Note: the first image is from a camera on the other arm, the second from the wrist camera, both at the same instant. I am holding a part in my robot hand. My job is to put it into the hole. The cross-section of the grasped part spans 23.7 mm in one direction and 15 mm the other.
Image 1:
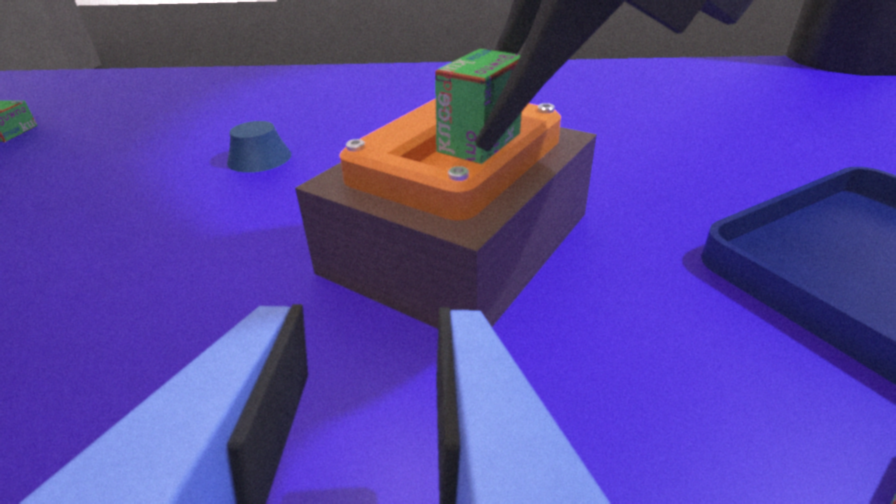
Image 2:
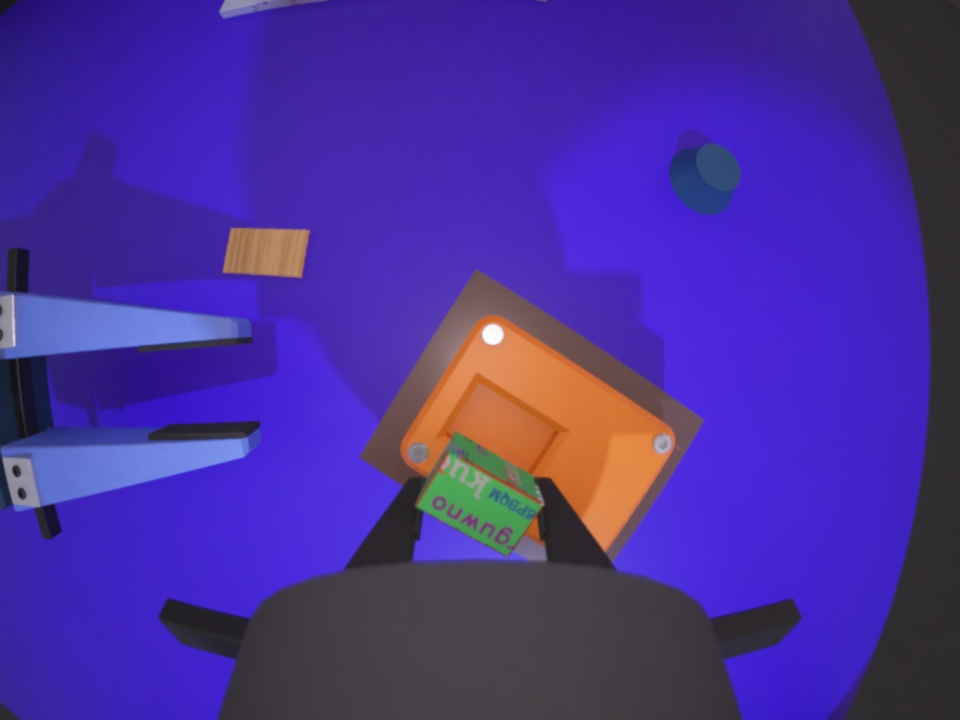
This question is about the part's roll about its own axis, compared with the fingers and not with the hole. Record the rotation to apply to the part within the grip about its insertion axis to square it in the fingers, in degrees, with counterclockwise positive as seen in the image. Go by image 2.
+31°

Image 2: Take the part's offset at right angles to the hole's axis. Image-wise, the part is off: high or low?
Low

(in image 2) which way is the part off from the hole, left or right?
left

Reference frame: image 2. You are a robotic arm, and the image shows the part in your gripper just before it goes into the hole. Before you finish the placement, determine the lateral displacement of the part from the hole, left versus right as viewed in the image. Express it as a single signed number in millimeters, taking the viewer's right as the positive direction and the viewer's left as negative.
-6.0 mm

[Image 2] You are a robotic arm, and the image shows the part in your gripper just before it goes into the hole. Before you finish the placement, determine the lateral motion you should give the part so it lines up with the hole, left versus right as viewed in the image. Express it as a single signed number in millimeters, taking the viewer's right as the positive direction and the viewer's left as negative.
+6.0 mm
